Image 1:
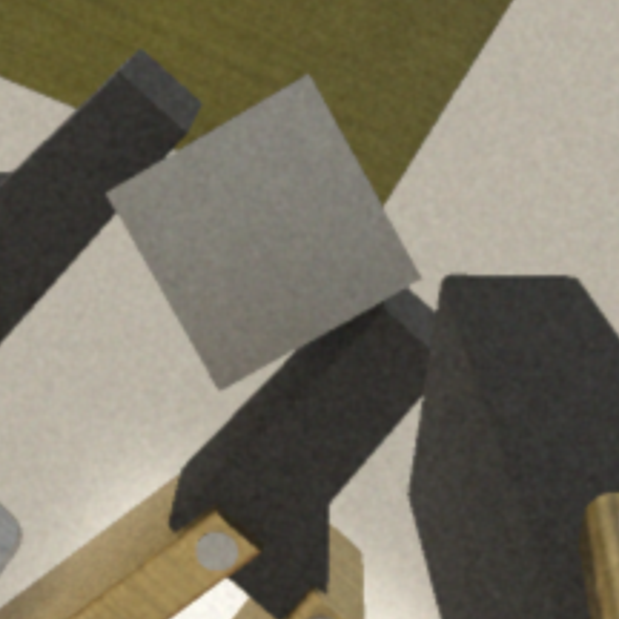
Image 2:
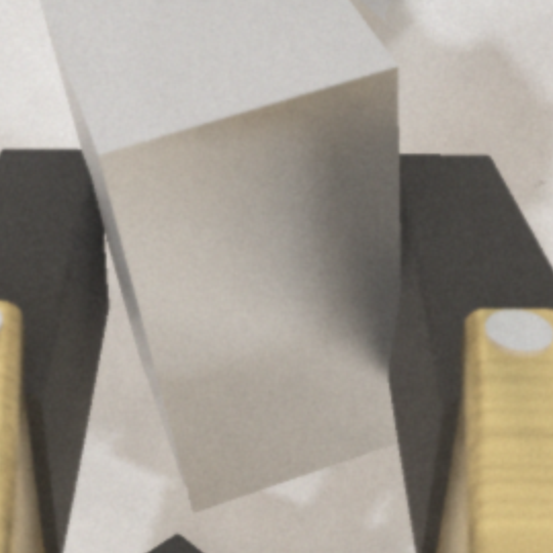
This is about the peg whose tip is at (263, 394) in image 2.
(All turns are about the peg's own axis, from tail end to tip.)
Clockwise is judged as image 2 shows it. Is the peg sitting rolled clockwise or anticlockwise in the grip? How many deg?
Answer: 19° anticlockwise
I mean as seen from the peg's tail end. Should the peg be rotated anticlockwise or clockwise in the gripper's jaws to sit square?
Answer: clockwise
